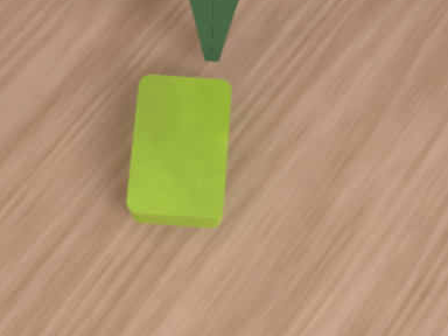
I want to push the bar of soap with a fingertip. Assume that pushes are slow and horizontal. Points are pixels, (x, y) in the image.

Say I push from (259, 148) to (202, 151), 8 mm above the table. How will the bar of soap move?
It slides along with almost no turn.
